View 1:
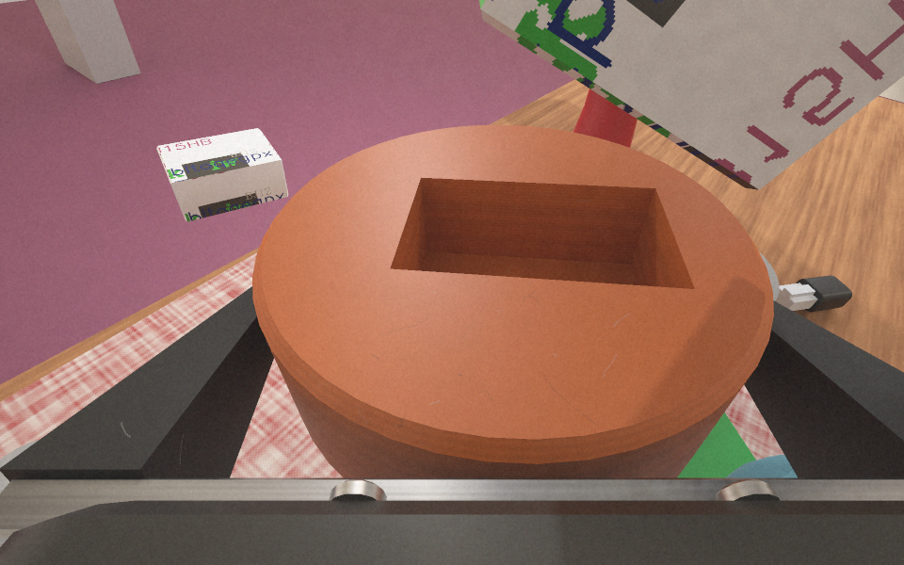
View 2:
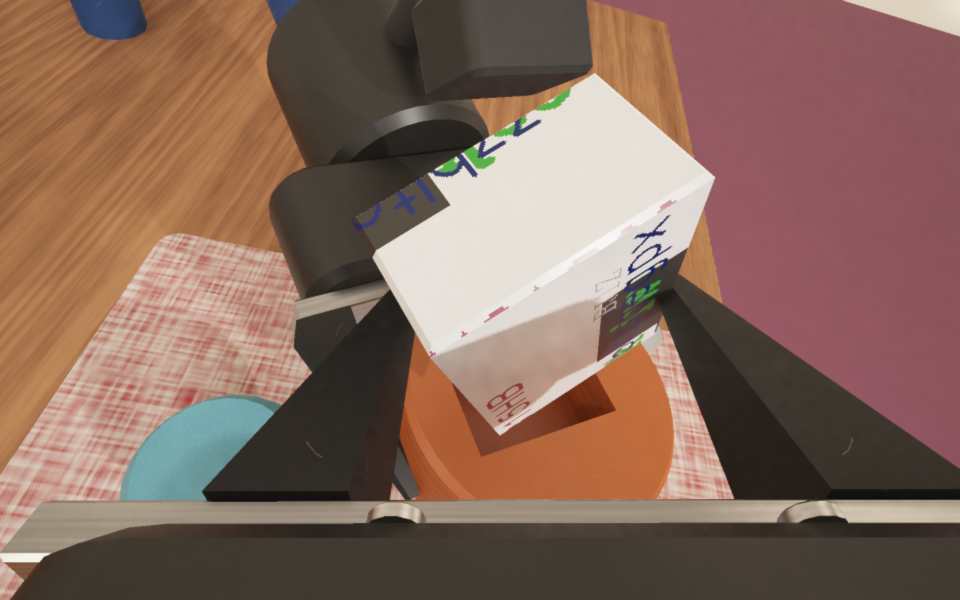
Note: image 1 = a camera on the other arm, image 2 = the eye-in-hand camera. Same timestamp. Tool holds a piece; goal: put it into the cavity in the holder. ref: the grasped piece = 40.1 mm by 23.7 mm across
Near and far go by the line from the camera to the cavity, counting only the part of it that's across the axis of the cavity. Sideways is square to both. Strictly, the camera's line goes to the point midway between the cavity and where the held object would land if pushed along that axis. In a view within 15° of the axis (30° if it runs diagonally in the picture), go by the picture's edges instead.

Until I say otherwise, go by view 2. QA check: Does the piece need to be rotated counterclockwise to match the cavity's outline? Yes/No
No
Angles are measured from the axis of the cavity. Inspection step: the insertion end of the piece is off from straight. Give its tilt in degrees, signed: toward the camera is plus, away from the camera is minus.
-28°
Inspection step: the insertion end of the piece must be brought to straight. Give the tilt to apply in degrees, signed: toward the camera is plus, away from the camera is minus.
28°
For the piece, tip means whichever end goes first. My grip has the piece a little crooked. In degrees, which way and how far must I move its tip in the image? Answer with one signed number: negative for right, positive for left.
14°
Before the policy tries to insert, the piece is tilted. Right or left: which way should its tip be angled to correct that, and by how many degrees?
Left, 14 degrees
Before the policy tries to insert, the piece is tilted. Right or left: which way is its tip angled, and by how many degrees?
Right, 14 degrees
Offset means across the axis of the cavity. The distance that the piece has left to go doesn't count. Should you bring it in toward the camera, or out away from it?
Out away from it
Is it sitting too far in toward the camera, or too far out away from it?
Too far in toward the camera
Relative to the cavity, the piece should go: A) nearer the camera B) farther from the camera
B
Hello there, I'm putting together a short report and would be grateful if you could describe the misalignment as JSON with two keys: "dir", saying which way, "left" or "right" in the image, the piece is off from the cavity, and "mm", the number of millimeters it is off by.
{"dir": "left", "mm": 4.0}
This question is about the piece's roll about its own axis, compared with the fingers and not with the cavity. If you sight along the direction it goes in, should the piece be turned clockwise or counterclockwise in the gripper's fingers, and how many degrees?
Clockwise, 31 degrees
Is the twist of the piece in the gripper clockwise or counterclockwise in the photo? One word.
counterclockwise
